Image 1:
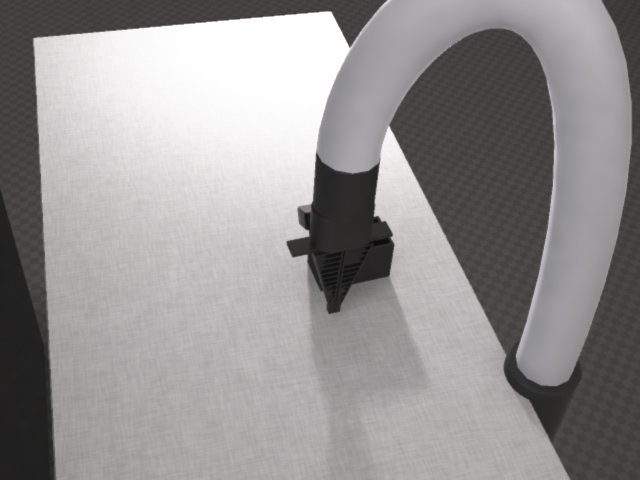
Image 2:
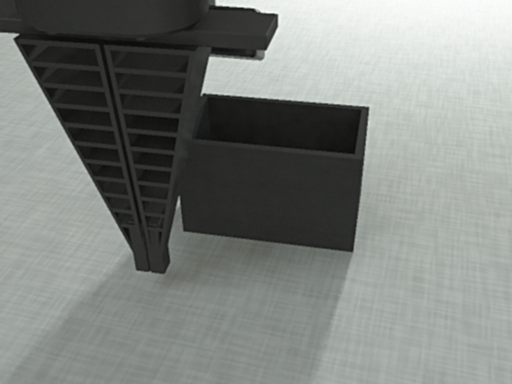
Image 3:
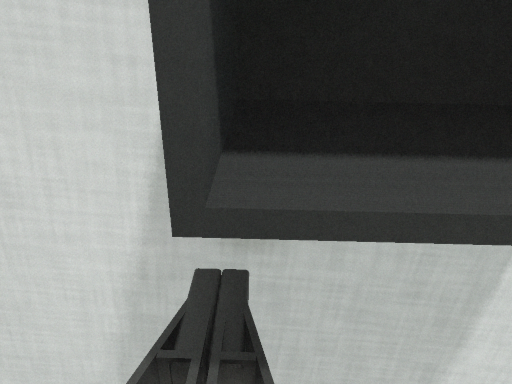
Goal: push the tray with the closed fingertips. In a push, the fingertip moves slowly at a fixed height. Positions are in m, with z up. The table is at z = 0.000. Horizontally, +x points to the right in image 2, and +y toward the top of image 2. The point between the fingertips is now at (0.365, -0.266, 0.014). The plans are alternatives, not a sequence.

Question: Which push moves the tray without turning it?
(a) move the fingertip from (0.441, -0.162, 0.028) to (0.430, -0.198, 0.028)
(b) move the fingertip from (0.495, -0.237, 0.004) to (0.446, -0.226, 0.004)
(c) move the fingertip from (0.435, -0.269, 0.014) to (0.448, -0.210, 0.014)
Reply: (a)
